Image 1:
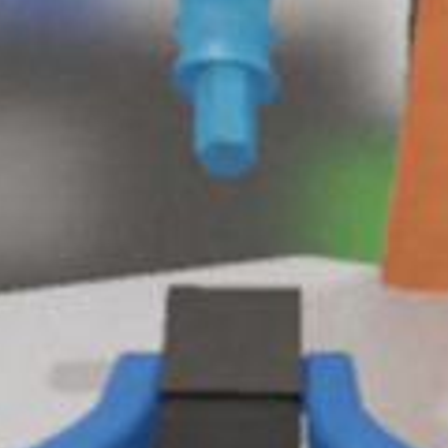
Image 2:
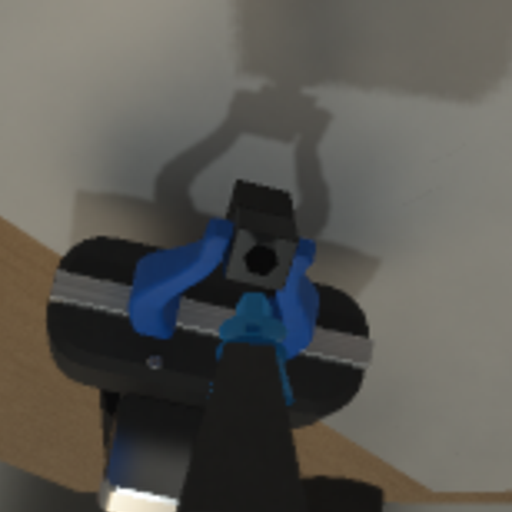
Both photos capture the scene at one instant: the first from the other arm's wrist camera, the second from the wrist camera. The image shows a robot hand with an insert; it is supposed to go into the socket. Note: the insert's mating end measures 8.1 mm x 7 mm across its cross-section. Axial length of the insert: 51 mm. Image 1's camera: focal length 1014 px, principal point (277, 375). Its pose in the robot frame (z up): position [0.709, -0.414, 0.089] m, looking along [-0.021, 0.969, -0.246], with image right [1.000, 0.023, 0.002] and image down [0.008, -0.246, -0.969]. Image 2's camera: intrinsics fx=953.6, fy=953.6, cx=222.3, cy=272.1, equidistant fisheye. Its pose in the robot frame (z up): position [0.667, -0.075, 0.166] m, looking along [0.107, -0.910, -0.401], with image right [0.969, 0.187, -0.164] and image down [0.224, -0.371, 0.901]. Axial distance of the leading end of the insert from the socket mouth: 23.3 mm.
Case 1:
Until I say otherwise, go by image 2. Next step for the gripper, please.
Tilt the insert's back end 2° right, pivoting on its leading end. Turn it 13° clockwise, as seen from its back end. Move the insert 2.6 mm right and 0.6 mm toward the camera. Then slide it straight in.
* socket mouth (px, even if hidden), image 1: (237, 315)
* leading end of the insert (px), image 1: (226, 157)
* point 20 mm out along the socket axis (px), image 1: (242, 184)
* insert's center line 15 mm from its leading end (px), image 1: (225, 73)
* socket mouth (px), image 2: (261, 260)
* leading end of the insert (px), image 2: (253, 305)
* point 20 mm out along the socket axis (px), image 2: (264, 296)
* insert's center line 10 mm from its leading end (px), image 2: (253, 325)
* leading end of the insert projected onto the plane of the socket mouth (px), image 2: (251, 263)
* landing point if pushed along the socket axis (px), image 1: (218, 308)

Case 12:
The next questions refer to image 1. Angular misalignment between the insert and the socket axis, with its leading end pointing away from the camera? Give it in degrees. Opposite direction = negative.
-1
